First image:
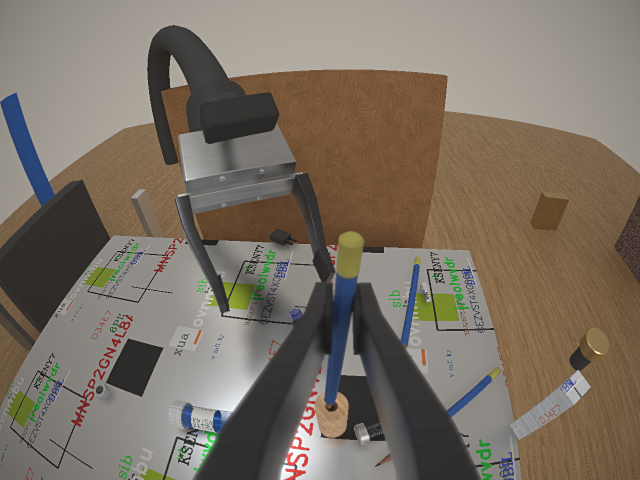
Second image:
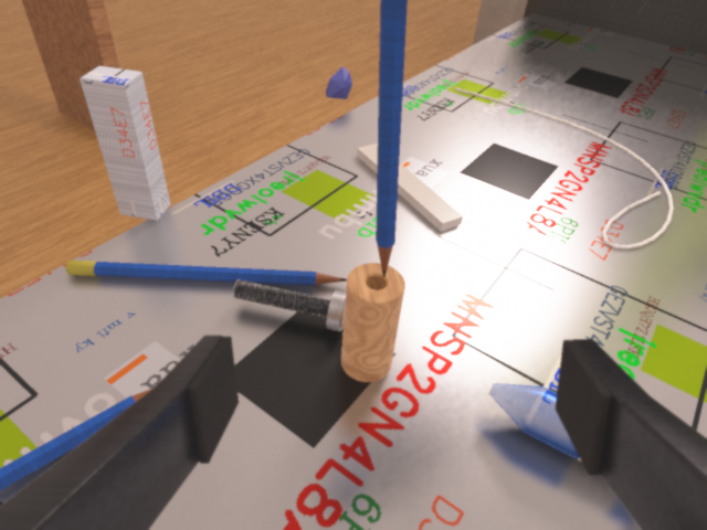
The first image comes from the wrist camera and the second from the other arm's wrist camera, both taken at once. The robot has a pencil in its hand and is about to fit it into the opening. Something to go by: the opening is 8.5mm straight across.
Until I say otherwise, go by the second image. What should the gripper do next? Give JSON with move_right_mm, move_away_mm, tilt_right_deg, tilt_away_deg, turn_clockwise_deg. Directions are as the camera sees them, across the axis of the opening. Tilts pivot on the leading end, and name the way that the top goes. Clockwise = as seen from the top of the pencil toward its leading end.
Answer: {"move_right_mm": -2.8, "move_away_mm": -1.9, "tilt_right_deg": 4, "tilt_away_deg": -1, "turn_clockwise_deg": 0}
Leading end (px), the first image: [328, 408]
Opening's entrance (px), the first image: [331, 405]
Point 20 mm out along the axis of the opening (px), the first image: [330, 395]
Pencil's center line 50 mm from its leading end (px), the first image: [333, 379]
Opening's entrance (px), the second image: [376, 281]
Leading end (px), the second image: [384, 277]
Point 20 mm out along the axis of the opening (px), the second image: [381, 242]
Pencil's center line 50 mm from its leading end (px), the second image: [387, 166]
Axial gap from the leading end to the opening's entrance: 1.2 mm
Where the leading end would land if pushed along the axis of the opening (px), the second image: [383, 279]
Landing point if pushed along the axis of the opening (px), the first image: [328, 409]
